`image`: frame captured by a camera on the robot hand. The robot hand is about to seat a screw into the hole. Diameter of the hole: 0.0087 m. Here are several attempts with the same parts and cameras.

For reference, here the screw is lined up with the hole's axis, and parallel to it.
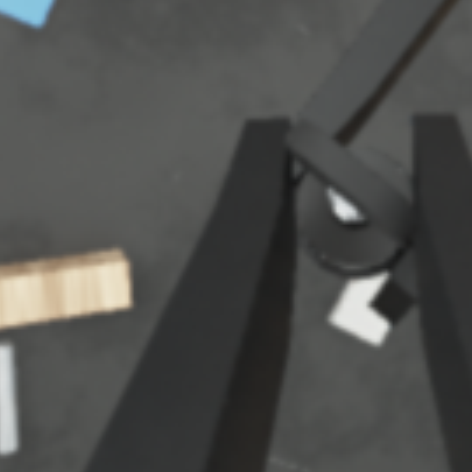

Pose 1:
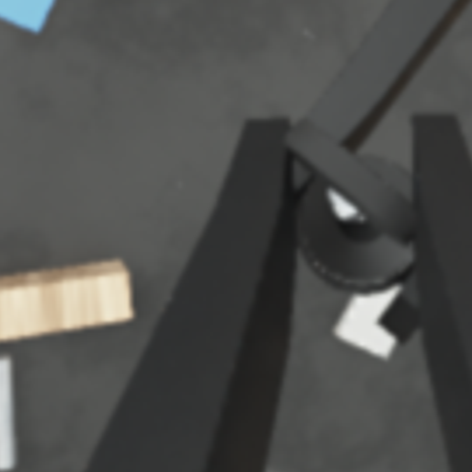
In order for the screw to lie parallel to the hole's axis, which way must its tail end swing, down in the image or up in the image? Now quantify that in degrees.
0°
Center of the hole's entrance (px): (363, 217)
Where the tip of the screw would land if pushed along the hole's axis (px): (354, 198)
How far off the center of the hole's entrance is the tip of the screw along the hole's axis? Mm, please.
Hard to tell from nearly end-on: about 0 to 6 mm. A look from the side would settle it.
